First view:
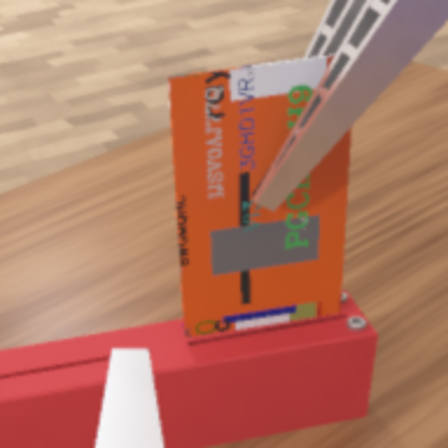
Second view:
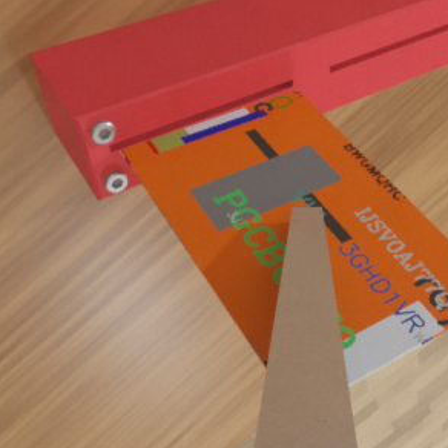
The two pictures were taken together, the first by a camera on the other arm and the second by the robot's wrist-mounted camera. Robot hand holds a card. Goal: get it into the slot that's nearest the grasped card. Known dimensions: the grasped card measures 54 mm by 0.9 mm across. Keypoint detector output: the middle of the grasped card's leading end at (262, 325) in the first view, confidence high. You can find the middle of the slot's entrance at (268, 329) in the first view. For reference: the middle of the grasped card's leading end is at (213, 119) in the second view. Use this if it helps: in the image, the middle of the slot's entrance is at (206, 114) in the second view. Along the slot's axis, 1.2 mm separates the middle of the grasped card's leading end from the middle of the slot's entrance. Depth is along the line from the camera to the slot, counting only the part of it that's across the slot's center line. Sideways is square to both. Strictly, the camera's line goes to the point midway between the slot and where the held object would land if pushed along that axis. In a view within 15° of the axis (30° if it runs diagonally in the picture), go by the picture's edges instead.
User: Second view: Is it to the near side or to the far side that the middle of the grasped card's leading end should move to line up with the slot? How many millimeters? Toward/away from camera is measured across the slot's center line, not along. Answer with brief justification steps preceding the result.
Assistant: The second view: tip at (213, 119), slot at (206, 114)
The first view: tip at (262, 325), slot at (268, 329)
Let g be the gap along the axis, d the offset away from the second view's camera, and s the offset to the right in the second view
s ≈ 0.5 mm
In the second view it looks 2.3 mm out along the axis: 0.65 g + 0.76 d = 2.3
In the first view it looks -1.8 mm across the axis (right is positive): -0.75 d - 0.66 s = -1.8
Solving: g = 1.2 mm, d = 2.0 mm
Final answer: near side, 2.0 mm
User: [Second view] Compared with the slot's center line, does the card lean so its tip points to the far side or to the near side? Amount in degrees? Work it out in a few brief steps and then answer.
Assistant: If it were straight, the card would be seen about 41° from end-on
It's seen about 45° from end-on
Its rear end leans 45 - 41 = 4° to the far side, so its tip points to the near side
Final answer: near side, 4°
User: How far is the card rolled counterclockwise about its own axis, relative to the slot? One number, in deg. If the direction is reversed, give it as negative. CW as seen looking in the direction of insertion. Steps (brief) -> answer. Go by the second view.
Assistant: Across its tip, its midline runs from (125, 149) to (293, 91)
Matched to the slot, that would run from (125, 151) to (293, 90)
So it's rolled about 1° clockwise
Final answer: -1
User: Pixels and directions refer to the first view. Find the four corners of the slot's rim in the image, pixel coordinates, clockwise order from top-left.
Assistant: (187, 341), (345, 313), (347, 317), (189, 345)
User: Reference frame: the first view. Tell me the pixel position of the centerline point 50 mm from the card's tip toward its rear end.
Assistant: (262, 185)
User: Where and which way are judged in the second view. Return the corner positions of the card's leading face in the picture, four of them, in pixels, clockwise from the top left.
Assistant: (125, 148), (293, 90), (293, 93), (125, 150)
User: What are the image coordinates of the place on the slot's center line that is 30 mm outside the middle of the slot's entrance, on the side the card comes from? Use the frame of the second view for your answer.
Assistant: (262, 172)
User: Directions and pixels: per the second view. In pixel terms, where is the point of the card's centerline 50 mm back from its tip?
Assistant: (313, 237)
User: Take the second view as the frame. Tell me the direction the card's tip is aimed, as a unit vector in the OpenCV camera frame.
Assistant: [-0.54, -0.62, 0.56]
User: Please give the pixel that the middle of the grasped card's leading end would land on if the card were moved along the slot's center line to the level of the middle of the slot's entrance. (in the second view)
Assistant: (212, 117)
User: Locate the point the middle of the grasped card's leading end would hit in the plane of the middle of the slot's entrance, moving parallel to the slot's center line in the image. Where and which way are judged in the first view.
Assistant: (262, 327)
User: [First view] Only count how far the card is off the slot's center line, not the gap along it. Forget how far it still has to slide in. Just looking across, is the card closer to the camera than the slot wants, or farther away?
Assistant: farther away
